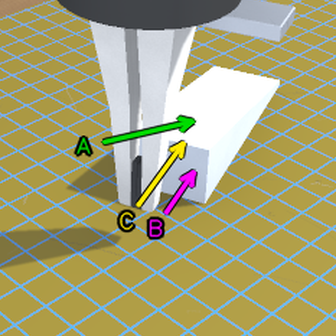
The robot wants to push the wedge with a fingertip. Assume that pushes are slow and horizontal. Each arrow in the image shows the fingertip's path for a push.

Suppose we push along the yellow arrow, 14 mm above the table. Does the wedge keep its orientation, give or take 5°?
Yes

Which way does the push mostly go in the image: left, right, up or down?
up

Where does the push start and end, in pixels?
From [138, 204] to [183, 143]
